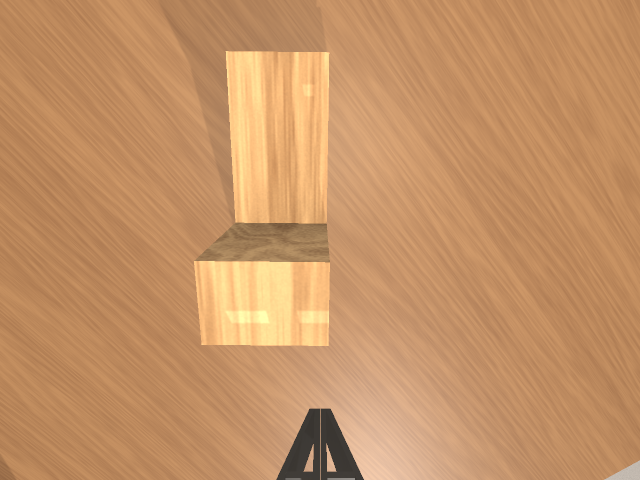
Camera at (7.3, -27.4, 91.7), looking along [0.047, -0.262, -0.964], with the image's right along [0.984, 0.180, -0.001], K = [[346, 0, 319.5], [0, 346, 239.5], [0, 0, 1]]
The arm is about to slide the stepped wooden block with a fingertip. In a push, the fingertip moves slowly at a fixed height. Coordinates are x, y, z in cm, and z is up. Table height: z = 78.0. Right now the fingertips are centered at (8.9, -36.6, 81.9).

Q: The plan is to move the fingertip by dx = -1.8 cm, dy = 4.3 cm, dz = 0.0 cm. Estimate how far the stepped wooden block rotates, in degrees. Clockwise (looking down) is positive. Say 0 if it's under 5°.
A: 0
